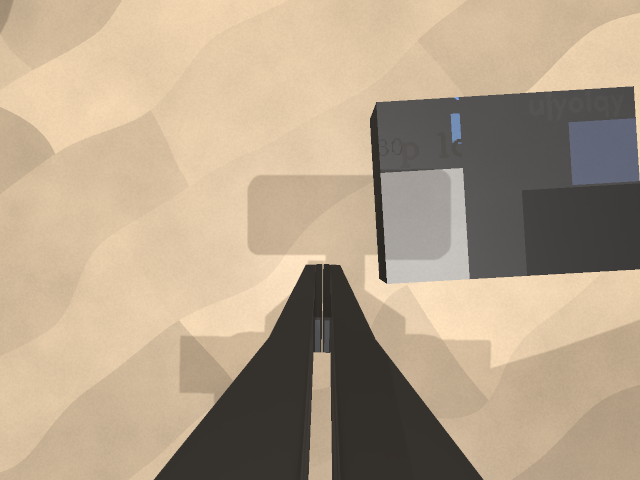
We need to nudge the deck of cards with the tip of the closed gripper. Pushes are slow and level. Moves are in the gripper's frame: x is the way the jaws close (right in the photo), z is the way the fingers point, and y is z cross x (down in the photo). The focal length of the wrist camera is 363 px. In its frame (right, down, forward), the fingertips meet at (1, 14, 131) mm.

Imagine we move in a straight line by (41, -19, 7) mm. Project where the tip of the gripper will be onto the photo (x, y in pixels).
(437, 223)

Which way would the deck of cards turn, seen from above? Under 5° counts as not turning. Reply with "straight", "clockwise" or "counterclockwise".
straight
